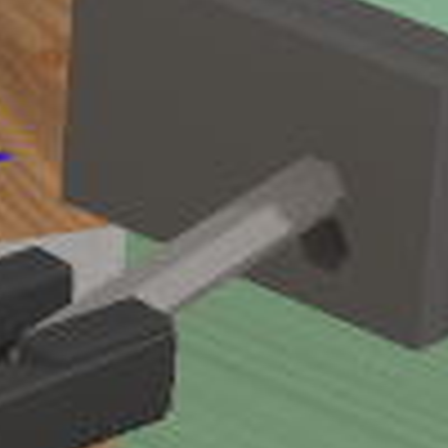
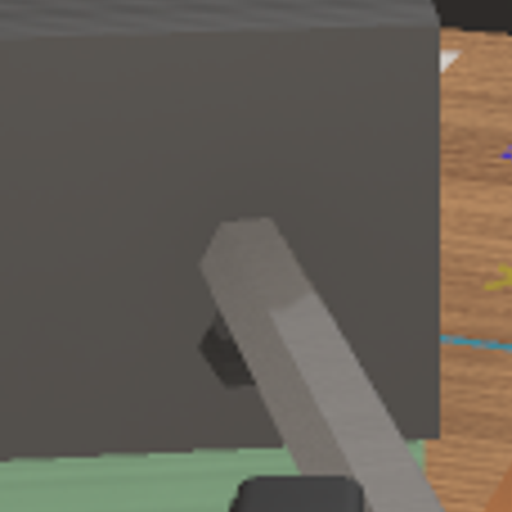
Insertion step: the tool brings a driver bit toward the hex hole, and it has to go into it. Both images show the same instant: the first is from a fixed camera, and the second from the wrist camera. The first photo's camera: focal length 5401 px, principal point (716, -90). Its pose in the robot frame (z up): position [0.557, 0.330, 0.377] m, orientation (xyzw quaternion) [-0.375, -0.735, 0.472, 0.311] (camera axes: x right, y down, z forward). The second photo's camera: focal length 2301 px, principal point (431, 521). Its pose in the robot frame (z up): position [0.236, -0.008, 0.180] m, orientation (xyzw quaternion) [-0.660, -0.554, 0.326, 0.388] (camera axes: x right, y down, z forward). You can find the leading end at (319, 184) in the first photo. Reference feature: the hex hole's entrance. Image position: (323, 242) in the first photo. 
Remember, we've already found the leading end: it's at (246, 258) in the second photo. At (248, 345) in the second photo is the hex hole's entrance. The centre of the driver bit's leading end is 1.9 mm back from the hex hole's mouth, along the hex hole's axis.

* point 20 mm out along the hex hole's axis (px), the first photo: (214, 291)
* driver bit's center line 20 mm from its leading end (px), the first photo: (231, 240)
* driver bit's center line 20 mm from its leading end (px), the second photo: (304, 366)
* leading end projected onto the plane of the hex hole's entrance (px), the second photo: (245, 248)
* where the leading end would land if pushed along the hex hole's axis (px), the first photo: (329, 180)
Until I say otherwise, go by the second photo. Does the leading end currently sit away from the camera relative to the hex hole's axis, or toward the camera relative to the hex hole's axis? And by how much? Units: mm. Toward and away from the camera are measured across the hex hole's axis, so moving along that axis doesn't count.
8.1 mm toward
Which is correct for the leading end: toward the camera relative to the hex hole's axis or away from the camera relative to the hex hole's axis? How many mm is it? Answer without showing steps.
8.1 mm toward
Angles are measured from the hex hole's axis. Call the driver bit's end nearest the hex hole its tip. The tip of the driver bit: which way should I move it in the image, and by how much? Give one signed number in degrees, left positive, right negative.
-9°
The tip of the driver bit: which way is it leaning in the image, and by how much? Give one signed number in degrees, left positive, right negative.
9°
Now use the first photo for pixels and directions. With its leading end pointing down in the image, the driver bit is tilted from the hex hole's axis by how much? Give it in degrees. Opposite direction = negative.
-5
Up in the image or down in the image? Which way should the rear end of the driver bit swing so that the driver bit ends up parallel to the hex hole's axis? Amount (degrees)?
5° up
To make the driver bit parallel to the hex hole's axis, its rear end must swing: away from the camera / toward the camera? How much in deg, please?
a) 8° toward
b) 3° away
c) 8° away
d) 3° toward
c
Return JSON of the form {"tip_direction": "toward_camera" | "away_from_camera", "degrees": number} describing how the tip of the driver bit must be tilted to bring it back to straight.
{"tip_direction": "toward_camera", "degrees": 8}
